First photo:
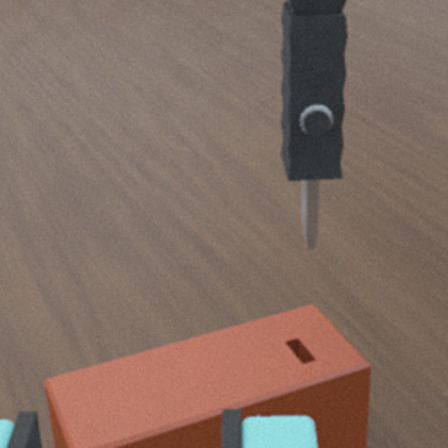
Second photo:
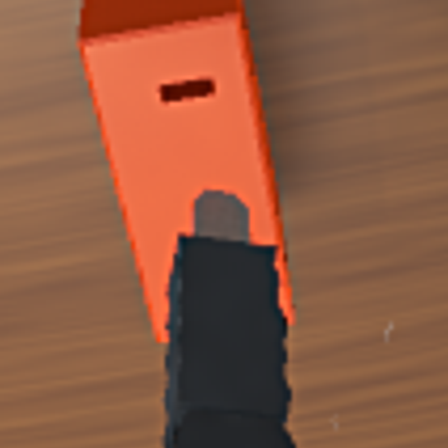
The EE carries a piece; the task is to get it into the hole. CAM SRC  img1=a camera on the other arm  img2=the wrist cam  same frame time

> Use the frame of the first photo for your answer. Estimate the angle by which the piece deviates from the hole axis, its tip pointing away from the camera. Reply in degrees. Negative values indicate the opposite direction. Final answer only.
-1

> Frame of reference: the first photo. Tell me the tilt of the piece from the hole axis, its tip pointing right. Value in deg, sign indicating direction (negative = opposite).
0

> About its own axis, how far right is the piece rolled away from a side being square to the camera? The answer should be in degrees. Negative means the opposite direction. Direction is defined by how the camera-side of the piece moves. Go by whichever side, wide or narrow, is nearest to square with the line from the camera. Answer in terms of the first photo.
8

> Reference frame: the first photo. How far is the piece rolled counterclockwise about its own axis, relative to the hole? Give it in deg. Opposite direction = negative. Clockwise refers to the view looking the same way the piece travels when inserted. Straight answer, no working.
-20

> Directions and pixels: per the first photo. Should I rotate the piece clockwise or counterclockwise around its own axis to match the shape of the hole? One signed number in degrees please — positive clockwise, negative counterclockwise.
-20

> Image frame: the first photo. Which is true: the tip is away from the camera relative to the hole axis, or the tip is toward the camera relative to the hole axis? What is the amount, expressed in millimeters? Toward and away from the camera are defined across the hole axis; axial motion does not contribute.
toward, 3.7 mm

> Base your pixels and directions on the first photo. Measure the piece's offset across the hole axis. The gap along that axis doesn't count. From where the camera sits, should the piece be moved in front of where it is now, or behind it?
behind

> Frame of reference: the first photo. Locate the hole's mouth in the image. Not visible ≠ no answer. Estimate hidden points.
(300, 350)

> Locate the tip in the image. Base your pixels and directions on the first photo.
(309, 244)

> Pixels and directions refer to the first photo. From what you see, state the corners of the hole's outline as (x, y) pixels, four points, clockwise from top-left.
(284, 341), (297, 337), (317, 360), (302, 364)

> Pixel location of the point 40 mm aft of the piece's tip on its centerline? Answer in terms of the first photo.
(312, 52)

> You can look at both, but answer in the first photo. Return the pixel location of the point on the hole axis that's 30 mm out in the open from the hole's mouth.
(301, 232)

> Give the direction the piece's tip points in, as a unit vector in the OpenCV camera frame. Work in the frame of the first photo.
[0.02, 0.90, 0.44]

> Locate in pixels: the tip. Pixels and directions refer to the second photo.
(218, 194)

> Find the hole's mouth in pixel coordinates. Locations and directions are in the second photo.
(187, 90)

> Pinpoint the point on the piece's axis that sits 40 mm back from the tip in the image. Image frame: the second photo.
(225, 390)

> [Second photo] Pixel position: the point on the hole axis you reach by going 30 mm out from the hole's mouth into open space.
(191, 199)

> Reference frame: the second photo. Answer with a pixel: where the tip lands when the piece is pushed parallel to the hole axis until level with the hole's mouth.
(212, 87)

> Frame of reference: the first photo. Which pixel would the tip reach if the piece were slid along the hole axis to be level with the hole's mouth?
(307, 361)
